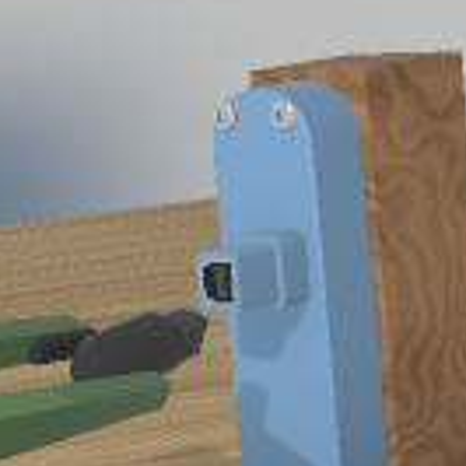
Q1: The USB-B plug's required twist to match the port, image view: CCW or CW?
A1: CCW
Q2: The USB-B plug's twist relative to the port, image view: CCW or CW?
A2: CW
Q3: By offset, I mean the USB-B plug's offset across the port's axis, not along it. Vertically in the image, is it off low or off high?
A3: Low
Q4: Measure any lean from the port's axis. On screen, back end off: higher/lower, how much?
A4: Lower, 4°
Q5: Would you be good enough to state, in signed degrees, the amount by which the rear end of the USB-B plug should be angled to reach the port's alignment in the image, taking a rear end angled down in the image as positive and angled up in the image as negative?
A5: -4°
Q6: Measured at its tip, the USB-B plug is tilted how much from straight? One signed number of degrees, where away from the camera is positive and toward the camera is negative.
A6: +7°
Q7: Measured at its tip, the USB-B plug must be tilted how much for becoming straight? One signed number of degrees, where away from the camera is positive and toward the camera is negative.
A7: -7°
